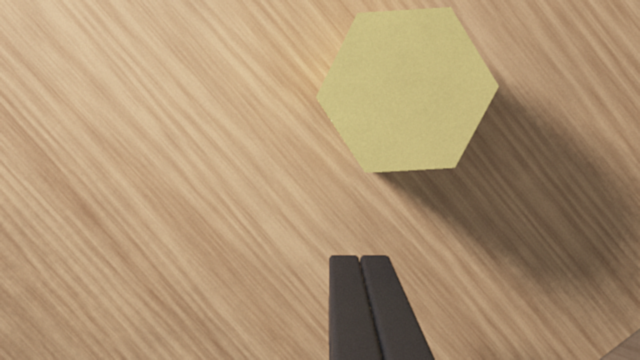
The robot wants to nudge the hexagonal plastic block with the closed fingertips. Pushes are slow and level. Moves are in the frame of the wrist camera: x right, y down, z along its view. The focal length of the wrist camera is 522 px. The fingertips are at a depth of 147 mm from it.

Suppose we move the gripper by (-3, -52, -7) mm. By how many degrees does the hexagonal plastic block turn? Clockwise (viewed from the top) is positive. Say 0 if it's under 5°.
33
